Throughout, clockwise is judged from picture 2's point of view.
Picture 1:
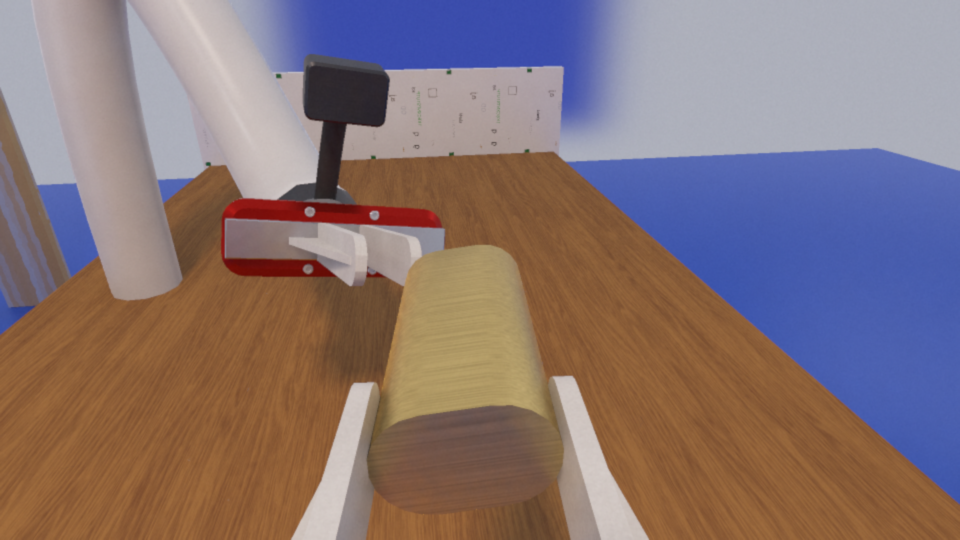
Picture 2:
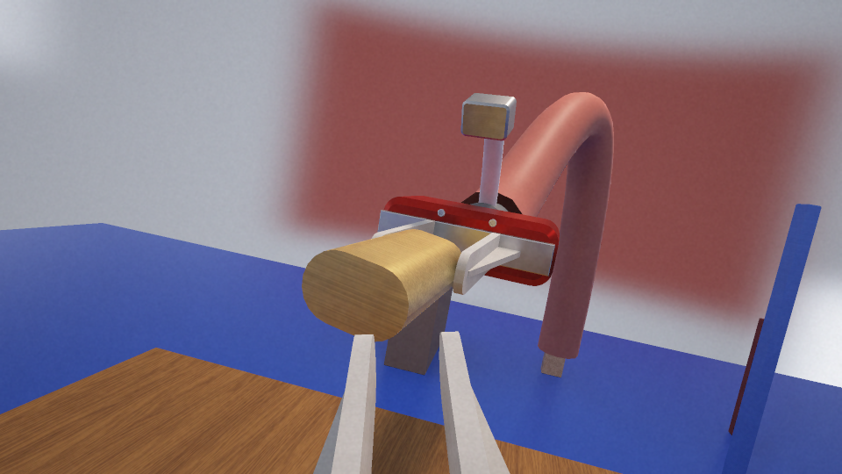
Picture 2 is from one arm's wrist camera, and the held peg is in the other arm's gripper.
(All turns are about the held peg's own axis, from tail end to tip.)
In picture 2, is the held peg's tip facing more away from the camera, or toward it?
Toward

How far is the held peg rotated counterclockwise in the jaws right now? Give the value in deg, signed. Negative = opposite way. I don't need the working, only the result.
-7.8

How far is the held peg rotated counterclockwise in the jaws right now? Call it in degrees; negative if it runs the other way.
-7.8
